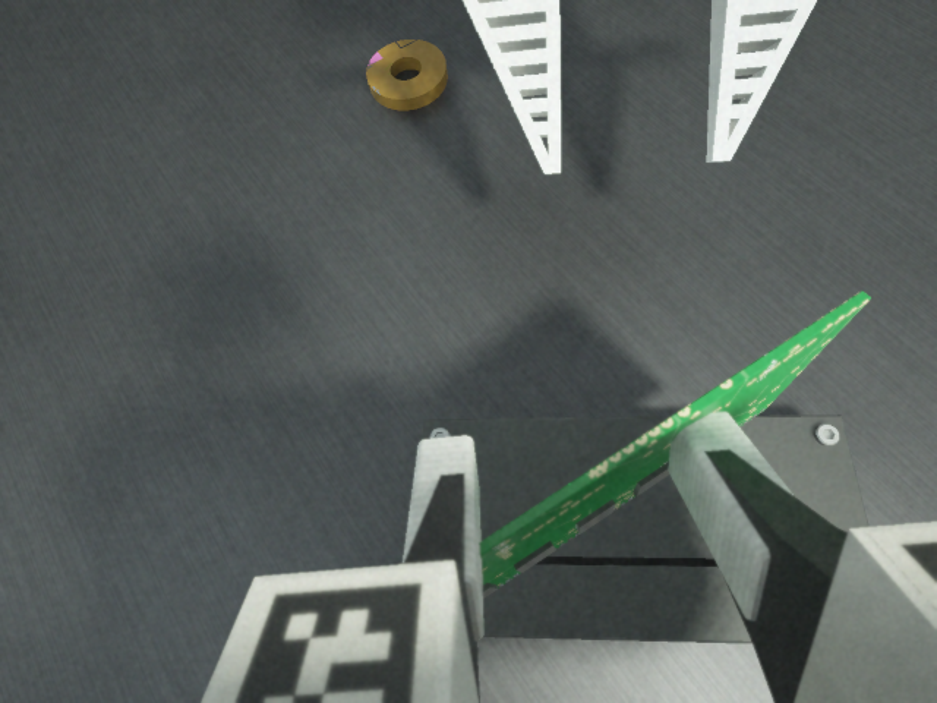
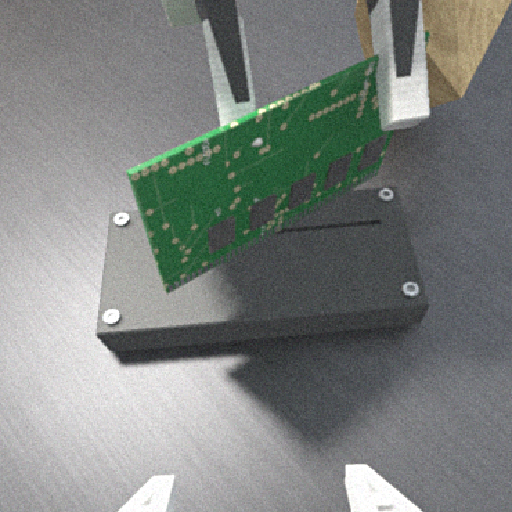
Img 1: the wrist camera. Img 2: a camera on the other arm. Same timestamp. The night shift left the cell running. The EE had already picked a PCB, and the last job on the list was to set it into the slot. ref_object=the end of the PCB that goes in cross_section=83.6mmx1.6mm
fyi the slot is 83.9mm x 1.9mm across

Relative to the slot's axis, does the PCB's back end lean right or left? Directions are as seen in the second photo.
right
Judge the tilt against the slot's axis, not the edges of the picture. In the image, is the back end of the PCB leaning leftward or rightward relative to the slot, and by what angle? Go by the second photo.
Rightward, 7°
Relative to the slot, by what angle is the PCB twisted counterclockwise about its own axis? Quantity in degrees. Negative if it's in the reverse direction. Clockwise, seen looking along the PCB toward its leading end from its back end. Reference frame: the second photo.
32
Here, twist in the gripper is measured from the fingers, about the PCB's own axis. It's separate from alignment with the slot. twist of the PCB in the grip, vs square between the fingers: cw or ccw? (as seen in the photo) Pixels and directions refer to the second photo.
ccw
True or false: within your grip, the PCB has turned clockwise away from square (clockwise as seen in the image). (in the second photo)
False
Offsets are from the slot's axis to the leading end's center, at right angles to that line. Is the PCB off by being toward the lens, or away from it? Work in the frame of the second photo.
Toward the lens, 11.4 mm.
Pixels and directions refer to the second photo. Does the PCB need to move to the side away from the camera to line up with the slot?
Yes
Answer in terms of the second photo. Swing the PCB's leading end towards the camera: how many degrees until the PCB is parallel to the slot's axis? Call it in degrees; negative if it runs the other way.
5
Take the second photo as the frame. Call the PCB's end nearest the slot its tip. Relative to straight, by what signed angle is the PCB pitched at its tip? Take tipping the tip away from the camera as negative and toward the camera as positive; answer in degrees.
-5°
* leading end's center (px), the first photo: [611, 508]
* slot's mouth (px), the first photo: [623, 561]
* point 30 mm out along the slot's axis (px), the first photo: [654, 566]
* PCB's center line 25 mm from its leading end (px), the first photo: [618, 486]
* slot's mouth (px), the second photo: [266, 232]
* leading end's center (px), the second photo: [278, 228]
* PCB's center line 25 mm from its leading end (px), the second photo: [286, 173]
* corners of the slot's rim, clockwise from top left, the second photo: [156, 240], [376, 220], [377, 224], [156, 244]
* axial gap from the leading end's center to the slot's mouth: 14.8 mm
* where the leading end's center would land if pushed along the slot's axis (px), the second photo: [280, 256]
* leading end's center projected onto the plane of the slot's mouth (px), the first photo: [601, 512]
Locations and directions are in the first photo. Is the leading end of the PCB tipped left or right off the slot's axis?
right
